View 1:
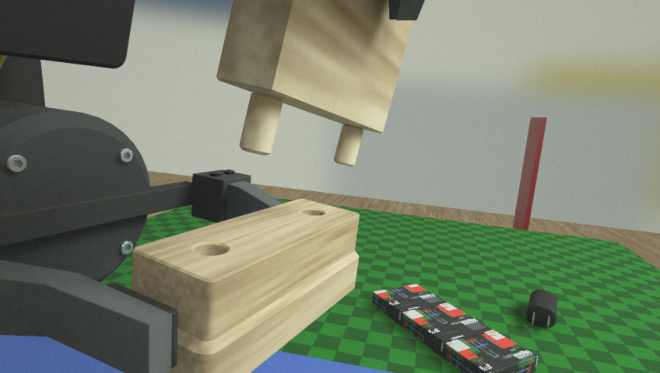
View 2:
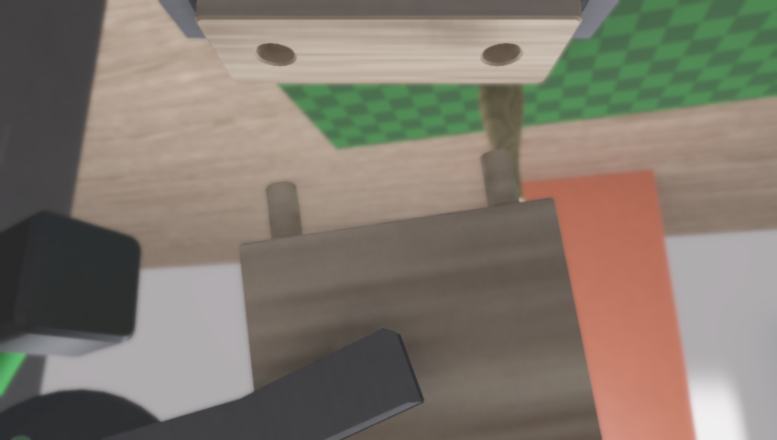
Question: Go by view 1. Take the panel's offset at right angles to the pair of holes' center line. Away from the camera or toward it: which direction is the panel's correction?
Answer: Away from the camera.
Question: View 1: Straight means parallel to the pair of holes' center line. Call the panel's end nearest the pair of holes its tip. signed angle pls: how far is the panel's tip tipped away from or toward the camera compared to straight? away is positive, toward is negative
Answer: -5°
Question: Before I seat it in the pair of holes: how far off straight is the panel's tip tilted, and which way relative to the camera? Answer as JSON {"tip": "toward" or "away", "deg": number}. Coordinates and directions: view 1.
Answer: {"tip": "toward", "deg": 5}
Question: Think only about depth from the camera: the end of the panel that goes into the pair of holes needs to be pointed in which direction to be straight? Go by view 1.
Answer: Away from the camera
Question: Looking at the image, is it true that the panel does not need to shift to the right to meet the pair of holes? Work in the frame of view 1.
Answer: Yes
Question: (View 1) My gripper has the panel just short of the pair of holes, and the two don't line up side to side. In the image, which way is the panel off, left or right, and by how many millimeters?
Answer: Right, 6.8 mm
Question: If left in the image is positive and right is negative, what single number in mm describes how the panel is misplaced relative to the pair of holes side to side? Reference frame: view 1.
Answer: -6.8 mm
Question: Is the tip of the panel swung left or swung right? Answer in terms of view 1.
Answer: It's swung left.
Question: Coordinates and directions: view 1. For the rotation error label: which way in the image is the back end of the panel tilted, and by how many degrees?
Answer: Right, 8°
